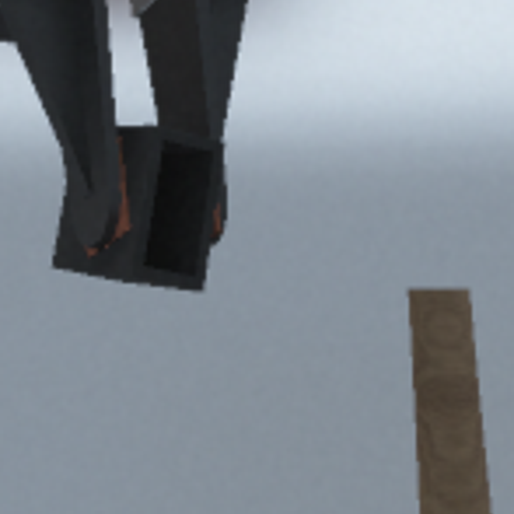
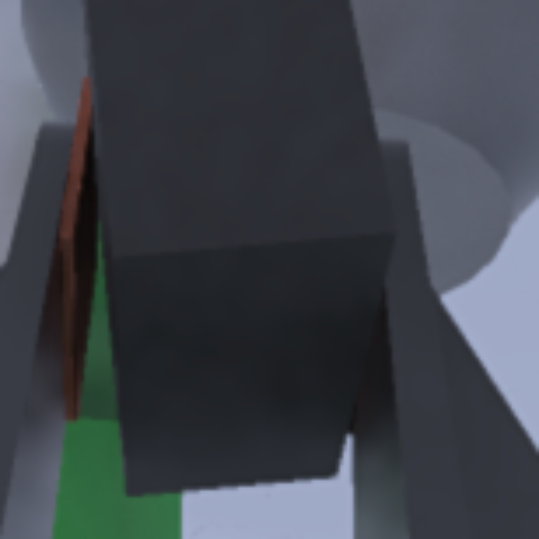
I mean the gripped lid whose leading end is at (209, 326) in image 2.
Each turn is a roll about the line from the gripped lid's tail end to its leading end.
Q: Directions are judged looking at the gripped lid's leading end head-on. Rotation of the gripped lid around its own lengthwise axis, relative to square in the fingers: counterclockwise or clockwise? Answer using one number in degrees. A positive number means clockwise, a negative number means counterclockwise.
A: 9

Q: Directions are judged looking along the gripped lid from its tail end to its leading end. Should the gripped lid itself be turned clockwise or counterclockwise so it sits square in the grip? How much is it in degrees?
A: Clockwise, 9 deg

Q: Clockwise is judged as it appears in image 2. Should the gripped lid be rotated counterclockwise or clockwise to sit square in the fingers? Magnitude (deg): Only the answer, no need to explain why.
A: Clockwise, 9 deg

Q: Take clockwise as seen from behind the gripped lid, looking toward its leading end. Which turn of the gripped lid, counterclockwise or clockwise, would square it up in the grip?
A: Clockwise
